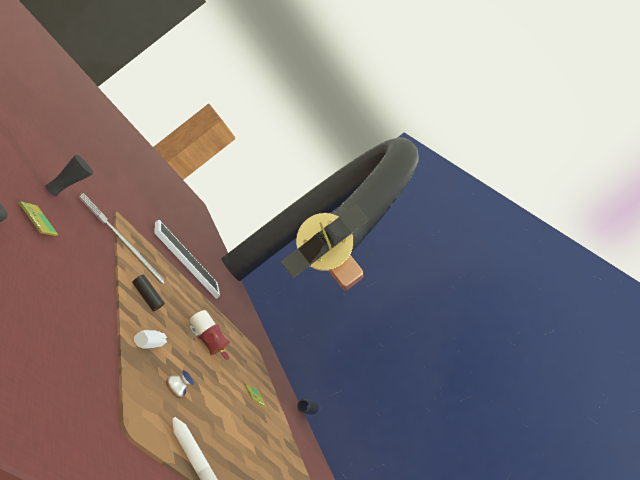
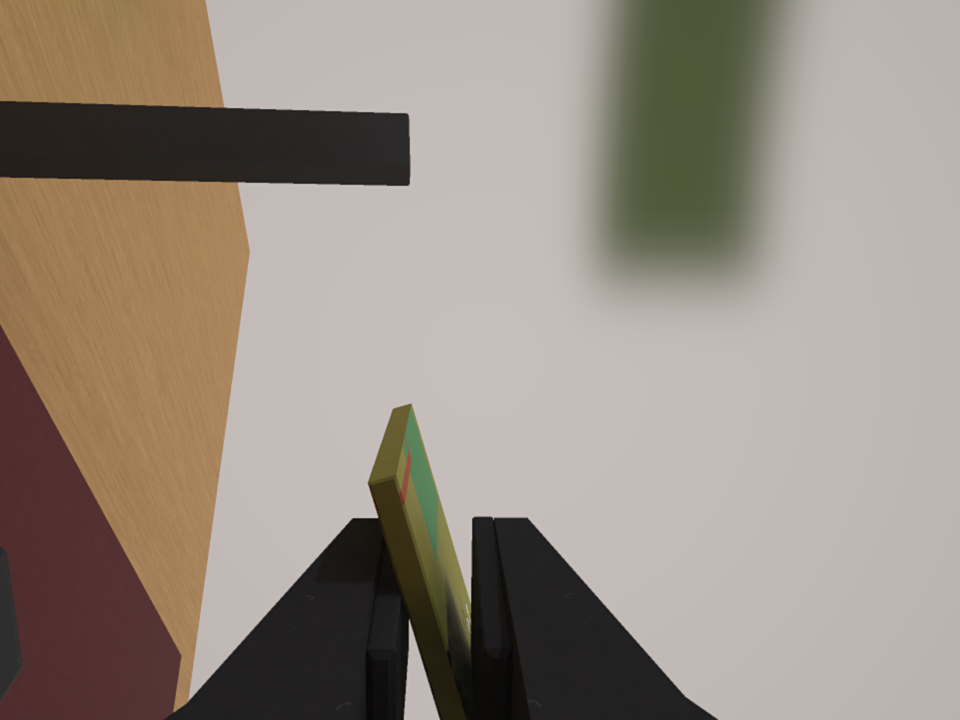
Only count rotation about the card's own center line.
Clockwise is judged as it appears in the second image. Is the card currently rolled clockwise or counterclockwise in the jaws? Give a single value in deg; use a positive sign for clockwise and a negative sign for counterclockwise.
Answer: -16
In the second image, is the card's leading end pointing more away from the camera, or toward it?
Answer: away
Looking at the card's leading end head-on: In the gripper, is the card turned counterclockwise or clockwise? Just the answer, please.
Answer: clockwise
